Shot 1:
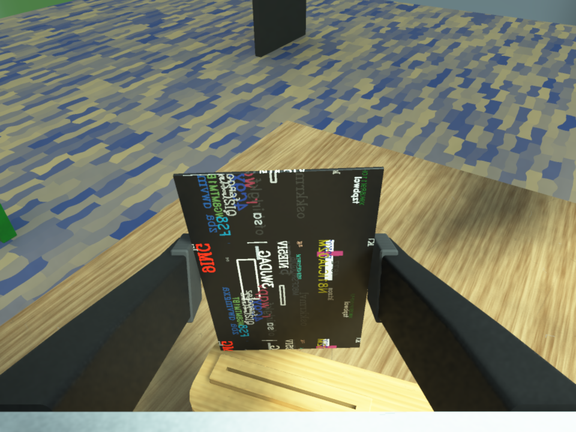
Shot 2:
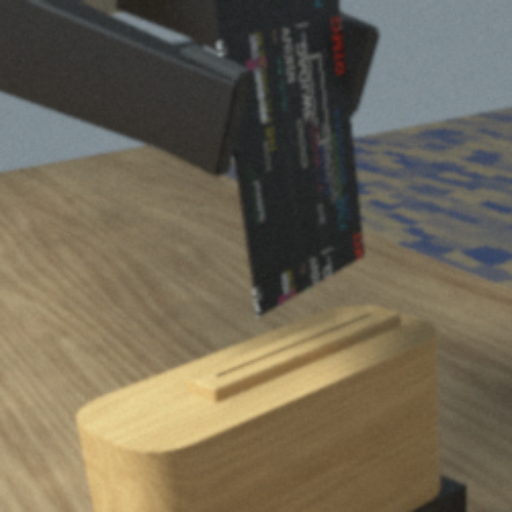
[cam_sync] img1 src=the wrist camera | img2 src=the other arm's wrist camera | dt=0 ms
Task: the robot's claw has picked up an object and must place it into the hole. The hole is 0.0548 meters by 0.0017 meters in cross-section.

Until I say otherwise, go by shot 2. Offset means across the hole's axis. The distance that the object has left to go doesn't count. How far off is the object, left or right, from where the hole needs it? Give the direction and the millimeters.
5 mm right
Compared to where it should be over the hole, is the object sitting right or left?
right
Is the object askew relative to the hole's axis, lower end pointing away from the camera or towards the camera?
Towards
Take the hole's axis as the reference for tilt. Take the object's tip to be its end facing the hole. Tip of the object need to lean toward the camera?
No
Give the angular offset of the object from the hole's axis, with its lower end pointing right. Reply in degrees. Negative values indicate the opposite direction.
2
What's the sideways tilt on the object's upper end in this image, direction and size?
Left, 2°
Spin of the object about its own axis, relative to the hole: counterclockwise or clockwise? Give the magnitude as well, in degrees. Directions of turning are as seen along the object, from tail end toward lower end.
Counterclockwise, 18°
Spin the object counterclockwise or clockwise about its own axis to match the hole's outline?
Clockwise
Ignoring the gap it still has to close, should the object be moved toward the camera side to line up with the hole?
No
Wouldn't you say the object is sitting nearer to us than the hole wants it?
Yes
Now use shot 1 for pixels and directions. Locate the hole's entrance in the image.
(288, 387)
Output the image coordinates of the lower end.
(289, 348)
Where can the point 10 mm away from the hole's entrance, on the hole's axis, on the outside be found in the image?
(288, 373)
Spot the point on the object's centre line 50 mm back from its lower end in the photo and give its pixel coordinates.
(284, 263)
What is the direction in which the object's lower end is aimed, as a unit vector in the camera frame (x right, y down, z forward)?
[0.04, 0.73, 0.68]
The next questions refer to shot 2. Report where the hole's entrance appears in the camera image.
(298, 343)
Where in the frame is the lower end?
(314, 284)
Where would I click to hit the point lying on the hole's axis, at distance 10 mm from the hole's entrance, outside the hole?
(295, 306)
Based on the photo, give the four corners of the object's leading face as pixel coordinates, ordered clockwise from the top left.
(259, 315), (359, 258), (362, 258), (262, 315)
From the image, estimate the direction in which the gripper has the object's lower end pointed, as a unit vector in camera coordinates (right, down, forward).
[0.14, 0.91, 0.40]
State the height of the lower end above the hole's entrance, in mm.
17 mm
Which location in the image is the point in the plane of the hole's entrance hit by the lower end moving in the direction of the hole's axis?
(319, 346)
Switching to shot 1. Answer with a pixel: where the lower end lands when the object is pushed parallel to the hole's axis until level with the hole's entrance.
(290, 372)
